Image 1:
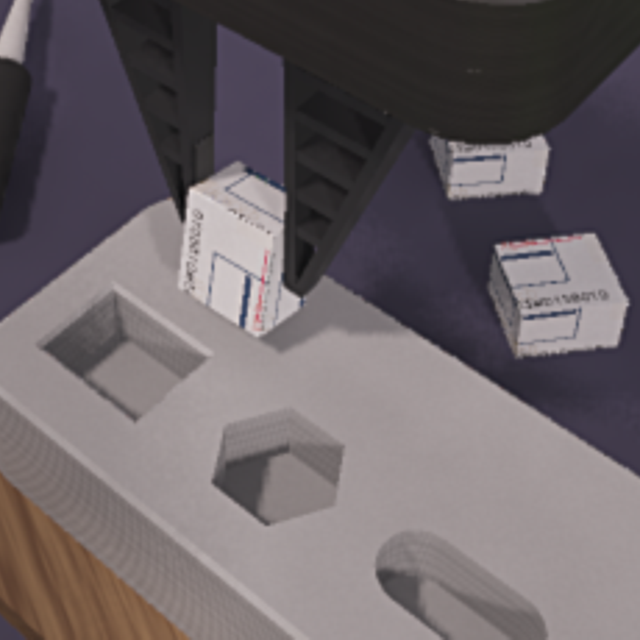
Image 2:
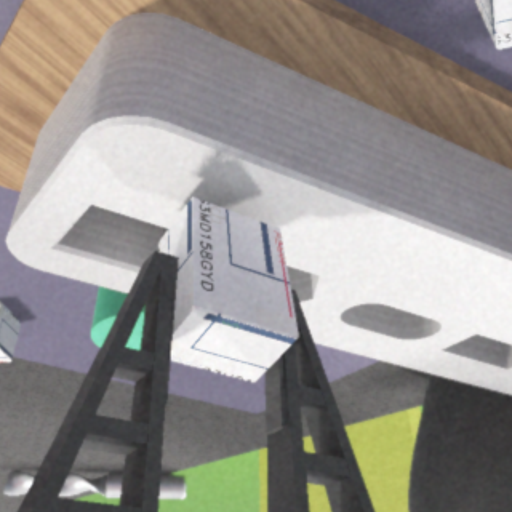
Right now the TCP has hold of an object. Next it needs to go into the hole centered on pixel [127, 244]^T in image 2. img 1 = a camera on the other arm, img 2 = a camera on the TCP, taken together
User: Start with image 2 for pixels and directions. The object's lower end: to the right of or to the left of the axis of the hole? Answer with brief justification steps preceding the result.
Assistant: Leading end at (219, 234), hole at (127, 244)
Gap along the axis ≈ 4.3 mm
Pushed straight in, it lands at (220, 214)
Its miss has a component of 89.5 px right
Scale that way ≈ 5.03 px/mm
Offset = 89.5 / 5.03 = 17.8 mm
Answer: right
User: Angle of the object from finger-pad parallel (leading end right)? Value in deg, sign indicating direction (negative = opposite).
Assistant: +2
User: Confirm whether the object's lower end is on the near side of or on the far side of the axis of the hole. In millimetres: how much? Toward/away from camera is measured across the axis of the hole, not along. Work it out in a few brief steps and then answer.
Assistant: Image 2: leading end at (219, 234), hole at (127, 244)
Image 1: leading end at (241, 297), hole at (124, 349)
Let g be the gap along the axis, d the offset away from image 2's camera, and s the offset to the right in image 2
s ≈ 17.8 mm
In image 2 it looks -3.2 mm out along the axis: 0.89 g + 0.46 d - 0.03 s = -3.2
In image 1 it looks 7.5 mm out along the axis: 0.63 g - 0.72 d - 0.29 s = 7.5
Solving: g = 4.2 mm, d = -13.9 mm
Answer: near side, 13.9 mm
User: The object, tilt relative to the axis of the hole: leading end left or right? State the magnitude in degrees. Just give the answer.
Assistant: left, 3 degrees
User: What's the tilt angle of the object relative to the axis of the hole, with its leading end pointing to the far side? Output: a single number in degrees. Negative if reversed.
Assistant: +12
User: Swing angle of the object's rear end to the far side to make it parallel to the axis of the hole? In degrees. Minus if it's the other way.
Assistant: +12
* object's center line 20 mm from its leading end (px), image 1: (253, 205)
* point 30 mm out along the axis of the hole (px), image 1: (116, 231)
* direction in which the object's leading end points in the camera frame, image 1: [-0.09, 0.90, 0.44]
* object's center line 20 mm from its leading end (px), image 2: (225, 335)
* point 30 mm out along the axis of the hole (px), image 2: (102, 411)
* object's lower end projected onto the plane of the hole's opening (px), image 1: (241, 312)
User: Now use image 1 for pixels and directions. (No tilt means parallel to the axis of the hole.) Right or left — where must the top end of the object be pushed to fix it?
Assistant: It must be pushed to the left.
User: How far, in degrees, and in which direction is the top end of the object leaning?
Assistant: 7° to the right
